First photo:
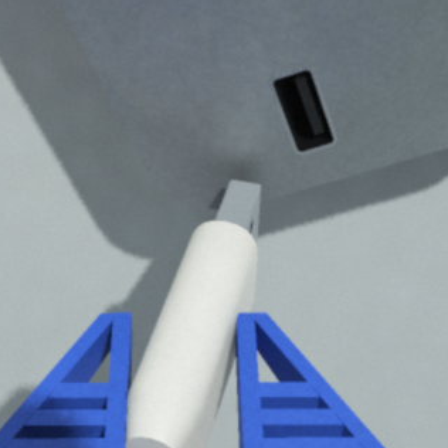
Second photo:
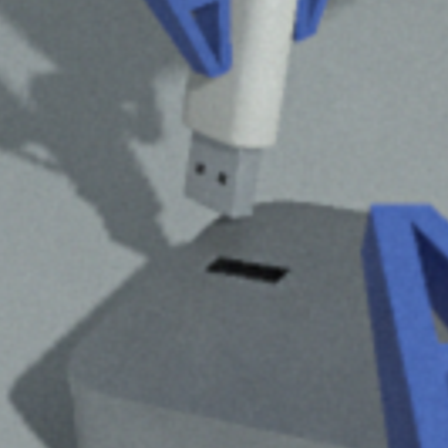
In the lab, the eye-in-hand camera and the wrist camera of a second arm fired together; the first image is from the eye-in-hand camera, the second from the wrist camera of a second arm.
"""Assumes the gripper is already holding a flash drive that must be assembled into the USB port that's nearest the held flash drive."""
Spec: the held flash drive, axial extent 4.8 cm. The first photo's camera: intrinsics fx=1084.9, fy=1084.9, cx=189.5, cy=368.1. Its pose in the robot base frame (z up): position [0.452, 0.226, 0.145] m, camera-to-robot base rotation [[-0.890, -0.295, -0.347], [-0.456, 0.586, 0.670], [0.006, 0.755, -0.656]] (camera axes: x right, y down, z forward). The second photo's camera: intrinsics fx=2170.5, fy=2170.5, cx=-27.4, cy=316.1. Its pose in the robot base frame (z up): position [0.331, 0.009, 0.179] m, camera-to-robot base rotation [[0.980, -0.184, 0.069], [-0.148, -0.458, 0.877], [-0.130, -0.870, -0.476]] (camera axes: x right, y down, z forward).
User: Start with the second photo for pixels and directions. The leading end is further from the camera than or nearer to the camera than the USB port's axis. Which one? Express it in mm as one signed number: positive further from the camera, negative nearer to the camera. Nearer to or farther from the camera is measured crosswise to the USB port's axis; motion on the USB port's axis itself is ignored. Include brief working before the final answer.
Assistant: The second photo: leading end at (216, 206), USB port at (247, 270)
The first photo: leading end at (244, 213), USB port at (304, 112)
Let g be the gap along the axis, d the offset away from the second photo's camera, and s the offset to the right in the second photo
s ≈ -3.9 mm
In the second photo it looks 10.6 mm out along the axis: 0.88 g + 0.47 d = 10.6
In the first photo it looks -10.4 mm across the axis (right is positive): -0.77 d - 0.64 s = -10.4
Solving: g = 3.1 mm, d = 16.7 mm
=> 16.7

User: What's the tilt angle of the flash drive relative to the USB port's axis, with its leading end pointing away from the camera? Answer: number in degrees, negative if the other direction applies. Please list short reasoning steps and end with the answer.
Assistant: If it were straight, the flash drive would be seen about 64° from end-on
It's seen about 73° from end-on
Its rear end leans 73 - 64 = 9° further from the camera, so its leading end points nearer to the camera
=> -9

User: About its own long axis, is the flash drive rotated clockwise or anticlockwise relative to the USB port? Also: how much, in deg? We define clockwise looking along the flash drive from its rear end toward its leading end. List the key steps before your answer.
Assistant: Across its leading end, its midline runs from (206, 207) to (227, 204)
Matched to the USB port, that would run from (210, 209) to (223, 203)
So it's rolled about 21° clockwise
=> 21° clockwise
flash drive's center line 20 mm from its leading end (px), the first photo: (210, 306)
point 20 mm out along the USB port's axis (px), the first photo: (316, 208)
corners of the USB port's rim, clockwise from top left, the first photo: (271, 80), (309, 68), (334, 142), (298, 152)
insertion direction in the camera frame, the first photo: [-0.01, -0.75, 0.66]
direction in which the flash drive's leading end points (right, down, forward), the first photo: [0.26, -0.72, 0.65]
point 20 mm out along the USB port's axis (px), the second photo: (238, 152)
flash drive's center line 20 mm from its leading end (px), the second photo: (234, 85)
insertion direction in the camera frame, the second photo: [0.13, 0.87, 0.48]
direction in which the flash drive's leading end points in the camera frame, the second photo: [-0.10, 0.93, 0.35]
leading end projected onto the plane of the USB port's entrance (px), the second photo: (218, 223)
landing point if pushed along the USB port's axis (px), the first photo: (243, 199)
